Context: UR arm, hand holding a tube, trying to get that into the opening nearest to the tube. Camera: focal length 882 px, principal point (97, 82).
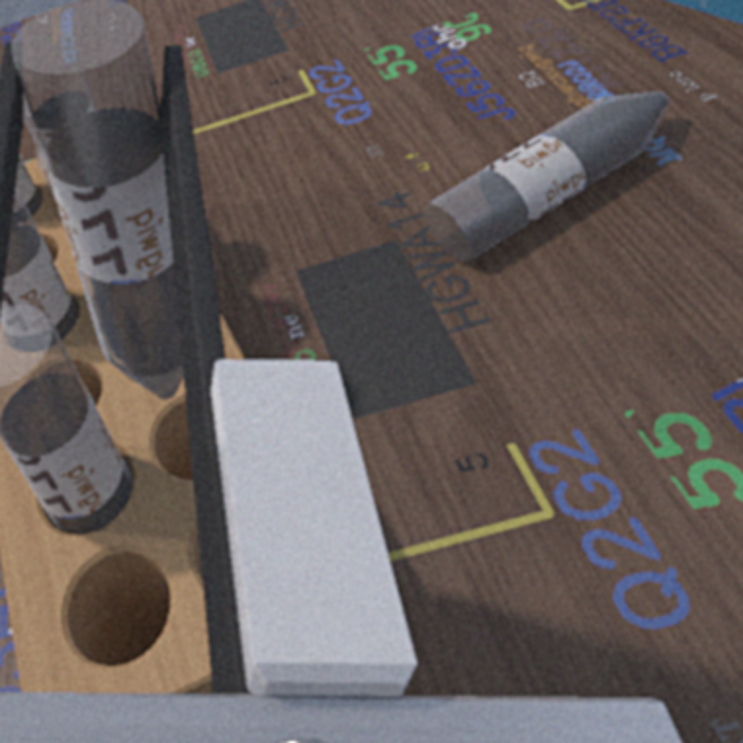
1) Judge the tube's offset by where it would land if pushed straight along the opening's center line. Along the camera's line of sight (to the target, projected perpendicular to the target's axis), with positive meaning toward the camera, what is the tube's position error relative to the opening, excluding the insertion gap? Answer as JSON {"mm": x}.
{"mm": 6.9}
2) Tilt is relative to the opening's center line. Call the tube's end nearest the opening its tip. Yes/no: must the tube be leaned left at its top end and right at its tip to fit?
yes
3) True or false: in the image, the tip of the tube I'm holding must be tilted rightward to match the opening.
True
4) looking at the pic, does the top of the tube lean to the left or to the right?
right
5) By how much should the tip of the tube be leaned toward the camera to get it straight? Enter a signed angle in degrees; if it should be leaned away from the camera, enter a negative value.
5°
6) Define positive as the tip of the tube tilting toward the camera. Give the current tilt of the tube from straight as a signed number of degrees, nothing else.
-5
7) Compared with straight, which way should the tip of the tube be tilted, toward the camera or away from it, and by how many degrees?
Toward the camera, 5°
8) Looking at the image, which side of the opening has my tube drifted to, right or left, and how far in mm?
Left, 2.9 mm
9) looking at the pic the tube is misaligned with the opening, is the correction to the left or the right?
to the right
